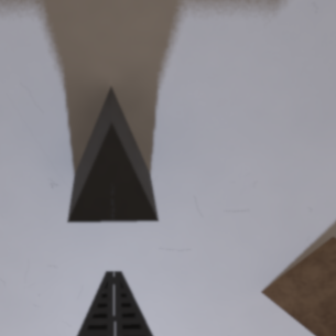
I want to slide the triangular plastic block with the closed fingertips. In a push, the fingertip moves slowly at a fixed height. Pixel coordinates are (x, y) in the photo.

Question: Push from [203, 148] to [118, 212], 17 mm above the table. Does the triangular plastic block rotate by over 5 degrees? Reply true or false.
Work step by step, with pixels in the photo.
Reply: In the photo, it goes mostly left.
The center of mass is at [112, 169].
The push's line passes below the center of mass.
Pushing left, below the center of mass, turns it clockwise.
Answer: true
